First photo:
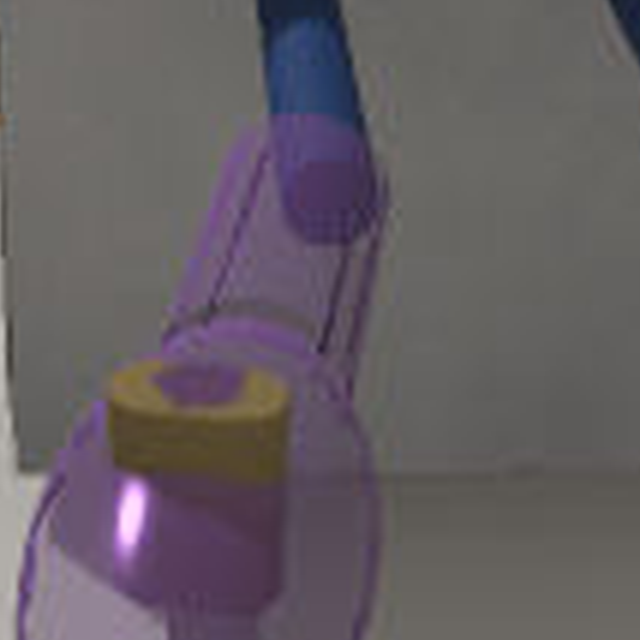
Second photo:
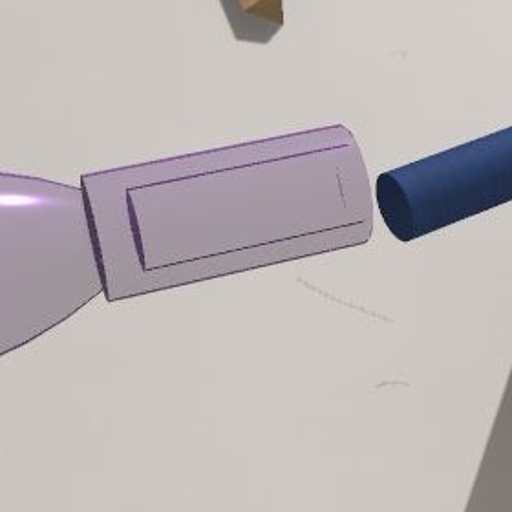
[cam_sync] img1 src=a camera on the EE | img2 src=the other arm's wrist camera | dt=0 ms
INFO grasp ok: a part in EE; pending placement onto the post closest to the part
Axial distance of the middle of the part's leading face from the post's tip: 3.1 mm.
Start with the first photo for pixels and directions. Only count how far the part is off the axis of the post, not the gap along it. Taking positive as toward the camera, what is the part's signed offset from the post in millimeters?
+3.0 mm

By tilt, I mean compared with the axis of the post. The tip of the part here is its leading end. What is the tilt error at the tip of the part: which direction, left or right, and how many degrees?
Right, 10.9°

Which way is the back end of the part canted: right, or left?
It's canted left.

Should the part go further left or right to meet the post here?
right

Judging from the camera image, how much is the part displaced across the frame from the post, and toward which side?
1.4 mm toward the left

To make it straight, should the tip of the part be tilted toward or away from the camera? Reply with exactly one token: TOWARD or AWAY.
TOWARD

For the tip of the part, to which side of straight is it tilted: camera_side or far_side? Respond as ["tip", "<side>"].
["tip", "far_side"]

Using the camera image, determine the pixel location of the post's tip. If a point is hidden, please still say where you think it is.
[330, 202]

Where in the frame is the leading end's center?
[306, 188]

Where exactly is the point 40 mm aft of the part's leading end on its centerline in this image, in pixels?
[196, 585]

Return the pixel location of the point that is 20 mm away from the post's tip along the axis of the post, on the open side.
[357, 373]

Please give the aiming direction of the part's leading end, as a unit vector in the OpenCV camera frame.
[0.17, -0.47, 0.87]

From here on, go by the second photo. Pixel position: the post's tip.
[394, 207]

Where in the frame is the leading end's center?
[353, 183]

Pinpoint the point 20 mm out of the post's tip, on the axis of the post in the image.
[187, 286]

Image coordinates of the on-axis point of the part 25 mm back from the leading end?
[64, 245]

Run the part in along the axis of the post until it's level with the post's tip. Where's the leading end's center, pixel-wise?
[384, 172]

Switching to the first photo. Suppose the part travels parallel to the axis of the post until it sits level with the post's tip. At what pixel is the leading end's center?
[303, 165]

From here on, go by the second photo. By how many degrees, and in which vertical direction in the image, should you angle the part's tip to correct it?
7.9° up

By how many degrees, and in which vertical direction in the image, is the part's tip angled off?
7.9° down
